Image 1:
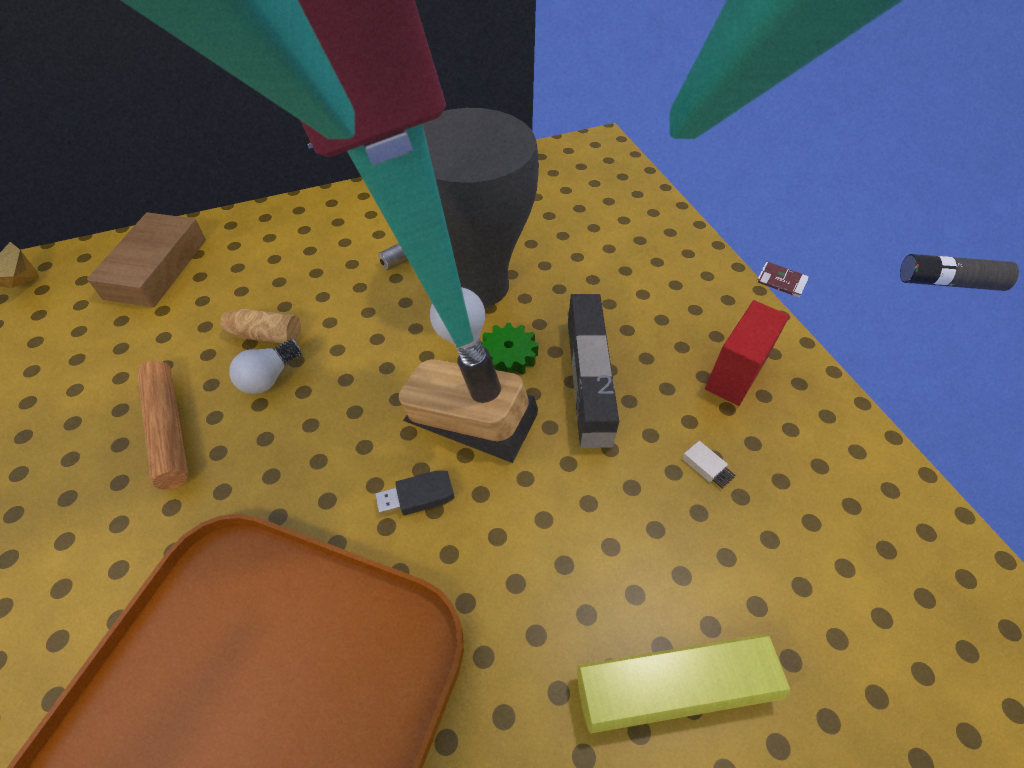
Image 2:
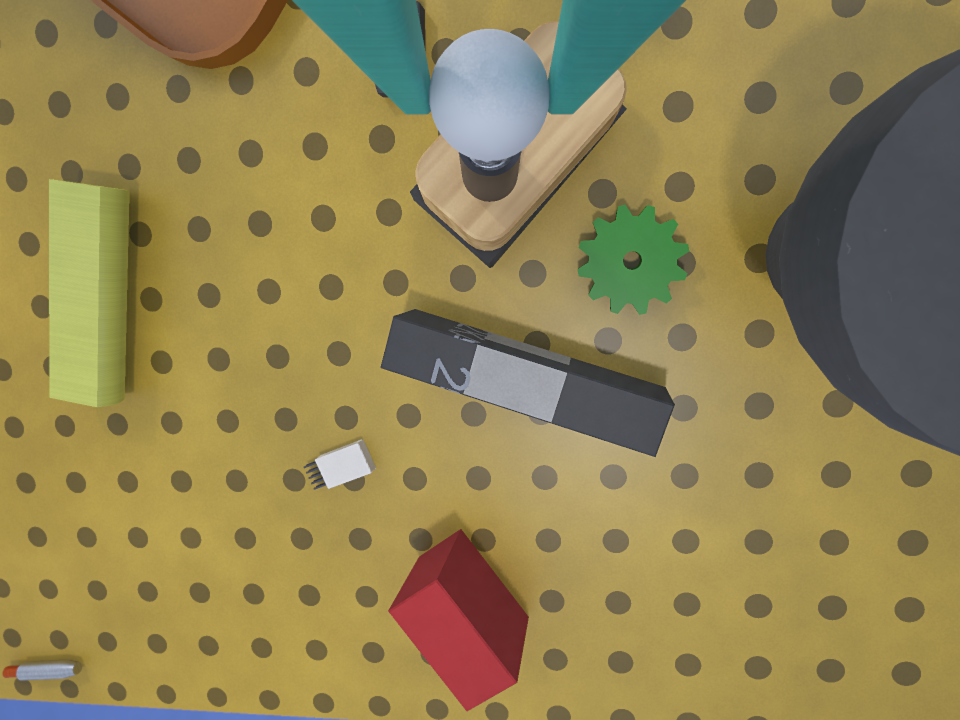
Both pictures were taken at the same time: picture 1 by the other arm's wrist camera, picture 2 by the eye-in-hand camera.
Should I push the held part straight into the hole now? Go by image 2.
Yes. It's lined up and straight, so push it straight in.
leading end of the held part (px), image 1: (473, 357)
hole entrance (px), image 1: (473, 357)
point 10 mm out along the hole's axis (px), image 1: (468, 344)
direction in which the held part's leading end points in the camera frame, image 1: [0.22, 0.67, 0.71]
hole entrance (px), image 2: (489, 143)
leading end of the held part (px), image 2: (489, 145)
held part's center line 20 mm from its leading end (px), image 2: (489, 116)
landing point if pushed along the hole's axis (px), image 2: (489, 145)
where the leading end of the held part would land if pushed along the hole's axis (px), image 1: (474, 357)
